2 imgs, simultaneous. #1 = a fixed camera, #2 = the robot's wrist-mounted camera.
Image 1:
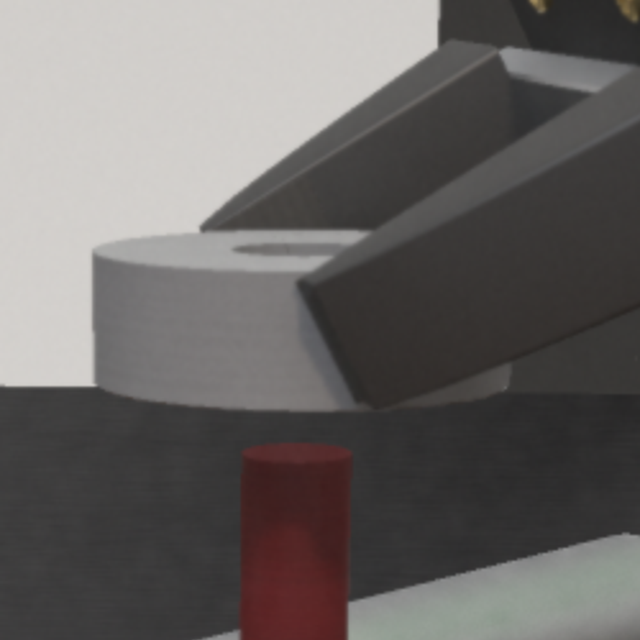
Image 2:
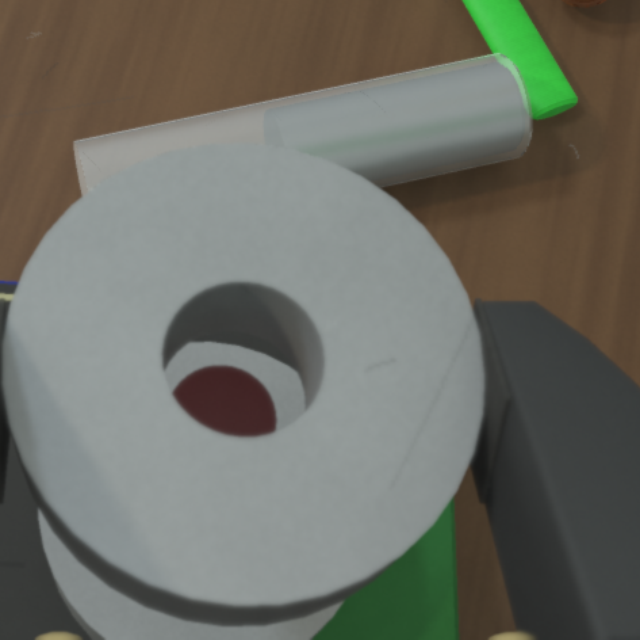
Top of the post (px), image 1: (296, 452)
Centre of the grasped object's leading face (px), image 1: (300, 381)
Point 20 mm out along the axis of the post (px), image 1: (299, 288)
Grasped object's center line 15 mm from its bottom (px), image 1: (302, 257)
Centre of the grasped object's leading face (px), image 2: (231, 400)
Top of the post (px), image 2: (221, 417)
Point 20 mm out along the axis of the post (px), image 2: (231, 366)
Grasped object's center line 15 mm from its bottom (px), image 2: (242, 360)
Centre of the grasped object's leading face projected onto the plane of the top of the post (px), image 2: (227, 421)
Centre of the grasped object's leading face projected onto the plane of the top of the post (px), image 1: (298, 451)
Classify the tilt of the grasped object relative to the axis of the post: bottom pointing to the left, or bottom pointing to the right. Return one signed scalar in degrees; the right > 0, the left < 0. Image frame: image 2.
-1
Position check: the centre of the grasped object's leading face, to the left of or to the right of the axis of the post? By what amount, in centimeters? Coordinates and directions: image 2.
Right, 0.08 cm
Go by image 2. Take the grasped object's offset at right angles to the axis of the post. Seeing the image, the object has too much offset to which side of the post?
The right
